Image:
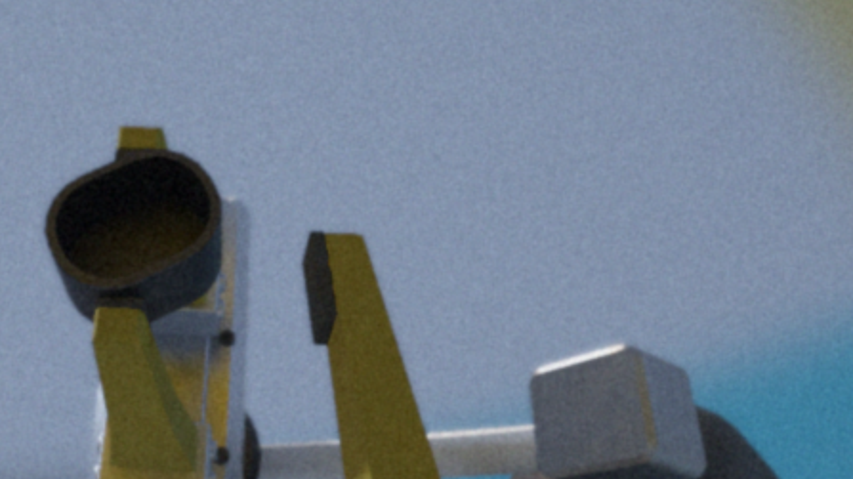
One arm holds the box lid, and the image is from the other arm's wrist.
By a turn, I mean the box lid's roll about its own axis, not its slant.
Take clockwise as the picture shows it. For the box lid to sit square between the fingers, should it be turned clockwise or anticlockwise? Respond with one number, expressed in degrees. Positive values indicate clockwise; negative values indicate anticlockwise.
30
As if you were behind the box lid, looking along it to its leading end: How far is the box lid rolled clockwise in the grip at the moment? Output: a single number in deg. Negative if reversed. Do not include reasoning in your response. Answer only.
30
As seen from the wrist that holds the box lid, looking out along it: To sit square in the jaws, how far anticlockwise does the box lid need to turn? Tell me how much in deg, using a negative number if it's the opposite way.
30
